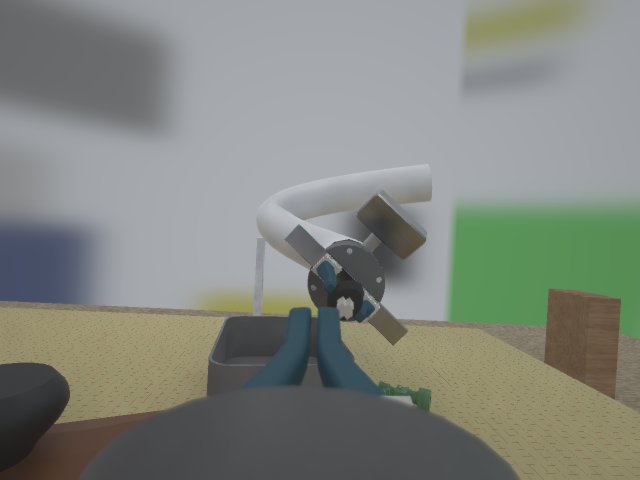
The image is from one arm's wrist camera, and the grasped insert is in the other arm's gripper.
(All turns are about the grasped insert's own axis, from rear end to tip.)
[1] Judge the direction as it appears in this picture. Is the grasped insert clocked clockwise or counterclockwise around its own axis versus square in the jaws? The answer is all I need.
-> Clockwise

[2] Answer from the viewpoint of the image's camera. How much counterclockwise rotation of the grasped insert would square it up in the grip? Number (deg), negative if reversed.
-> 9.5
